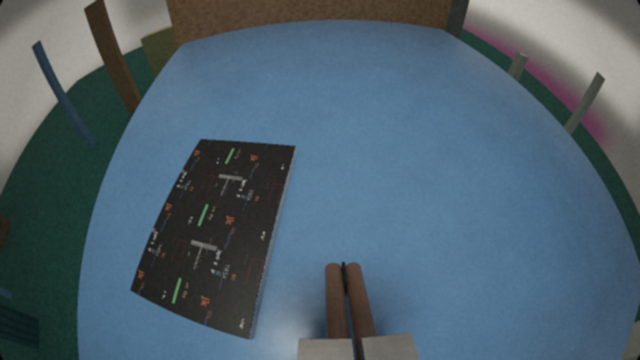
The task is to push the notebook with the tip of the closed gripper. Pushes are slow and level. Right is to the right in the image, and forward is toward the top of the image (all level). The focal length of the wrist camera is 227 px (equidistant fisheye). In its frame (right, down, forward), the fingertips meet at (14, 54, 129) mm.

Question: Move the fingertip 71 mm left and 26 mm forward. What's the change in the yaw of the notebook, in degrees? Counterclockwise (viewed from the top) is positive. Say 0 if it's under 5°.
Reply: 0

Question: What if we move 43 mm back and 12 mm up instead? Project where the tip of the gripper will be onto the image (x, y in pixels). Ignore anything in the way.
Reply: (347, 339)

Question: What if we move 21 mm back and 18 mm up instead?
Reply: (347, 299)

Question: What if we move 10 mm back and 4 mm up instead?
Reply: (344, 283)

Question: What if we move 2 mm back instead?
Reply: (342, 272)
